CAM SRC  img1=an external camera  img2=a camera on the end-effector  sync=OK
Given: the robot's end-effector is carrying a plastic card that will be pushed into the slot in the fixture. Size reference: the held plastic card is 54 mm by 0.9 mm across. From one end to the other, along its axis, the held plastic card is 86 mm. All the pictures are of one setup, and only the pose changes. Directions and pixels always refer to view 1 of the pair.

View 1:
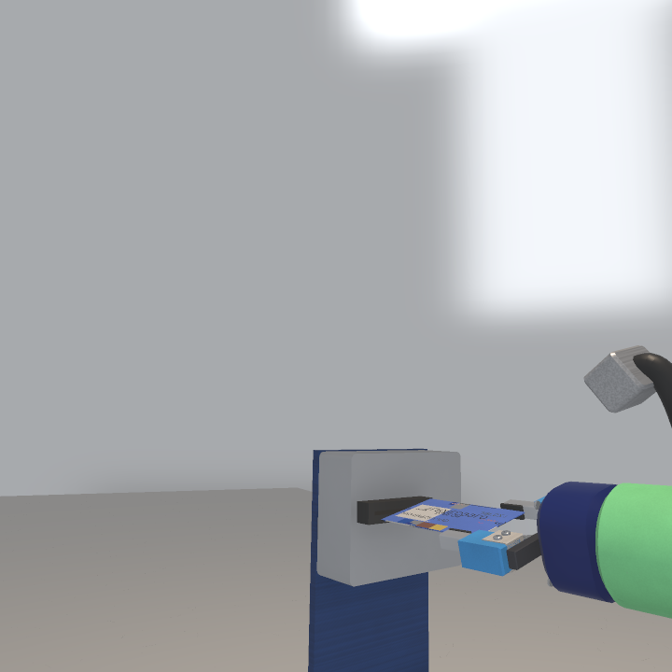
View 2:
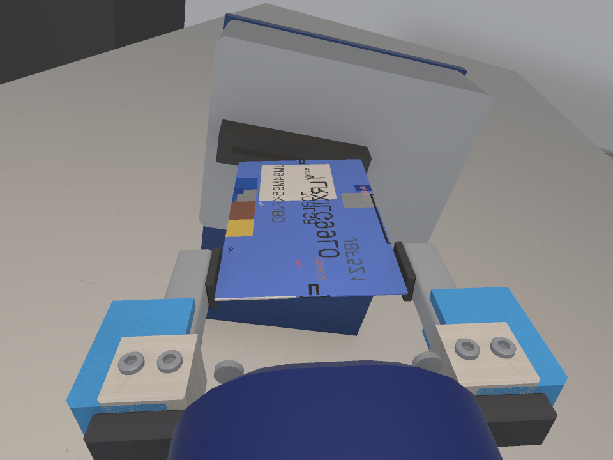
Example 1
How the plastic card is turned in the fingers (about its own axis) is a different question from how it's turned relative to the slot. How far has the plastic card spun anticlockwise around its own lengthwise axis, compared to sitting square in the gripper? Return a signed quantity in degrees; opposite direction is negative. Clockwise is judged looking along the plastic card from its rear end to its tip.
0.0
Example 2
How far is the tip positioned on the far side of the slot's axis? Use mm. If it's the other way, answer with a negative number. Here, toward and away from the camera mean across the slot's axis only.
2.1
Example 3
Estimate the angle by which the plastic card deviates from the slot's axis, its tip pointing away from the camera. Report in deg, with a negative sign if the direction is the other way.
0.0
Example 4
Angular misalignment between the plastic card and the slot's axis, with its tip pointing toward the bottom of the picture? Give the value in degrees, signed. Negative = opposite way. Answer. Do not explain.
0.0
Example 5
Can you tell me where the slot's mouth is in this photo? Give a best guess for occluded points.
(402, 510)

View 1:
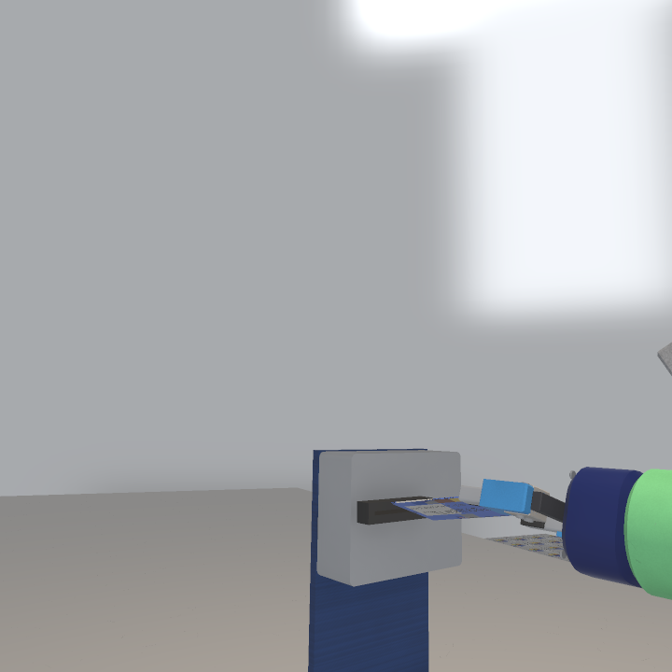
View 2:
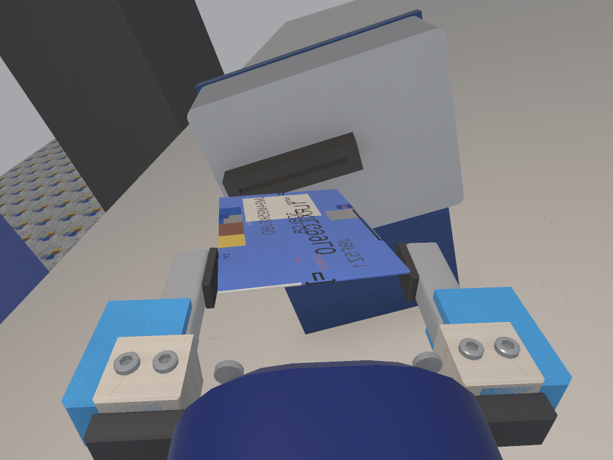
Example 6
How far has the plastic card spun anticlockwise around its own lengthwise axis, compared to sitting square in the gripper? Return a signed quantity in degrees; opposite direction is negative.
0.8
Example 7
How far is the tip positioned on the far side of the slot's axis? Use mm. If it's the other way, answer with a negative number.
-6.7
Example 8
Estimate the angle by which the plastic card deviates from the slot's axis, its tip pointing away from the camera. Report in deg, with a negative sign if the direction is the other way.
-9.0
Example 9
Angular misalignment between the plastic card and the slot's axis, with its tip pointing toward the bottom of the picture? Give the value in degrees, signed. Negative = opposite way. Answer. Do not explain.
11.0
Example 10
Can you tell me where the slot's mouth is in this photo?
(402, 510)

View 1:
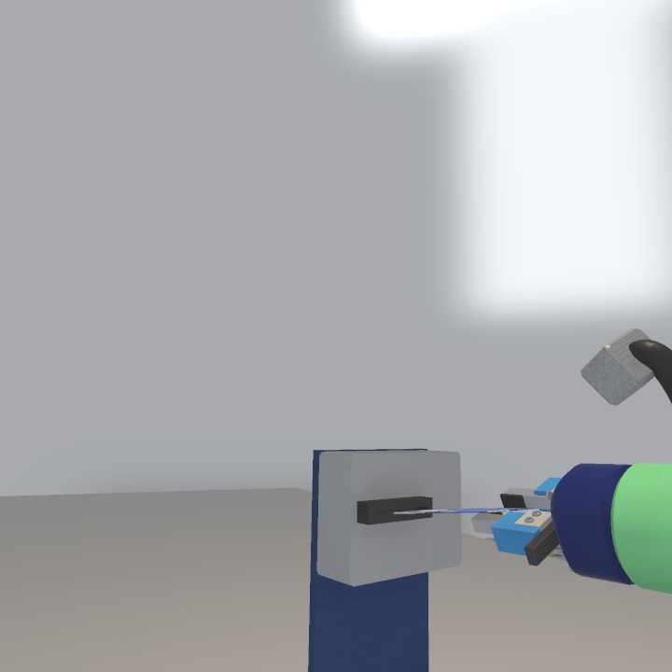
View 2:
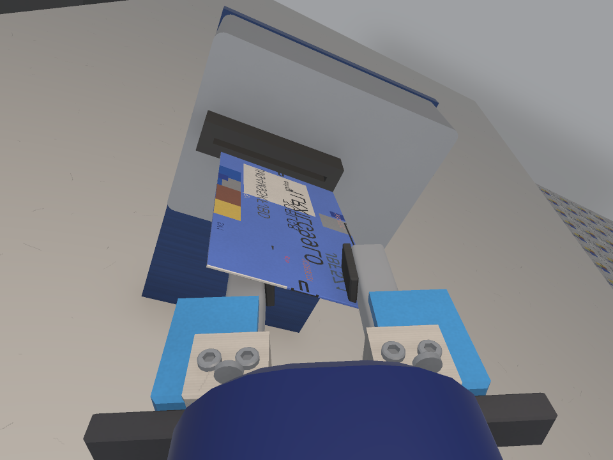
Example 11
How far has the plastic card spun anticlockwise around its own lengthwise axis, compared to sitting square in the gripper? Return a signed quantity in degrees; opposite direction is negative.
-24.1
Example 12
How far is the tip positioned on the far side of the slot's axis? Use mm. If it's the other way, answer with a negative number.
2.9
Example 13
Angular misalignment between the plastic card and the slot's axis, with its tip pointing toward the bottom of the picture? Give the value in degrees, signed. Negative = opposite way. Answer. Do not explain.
7.3
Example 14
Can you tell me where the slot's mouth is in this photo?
(402, 510)
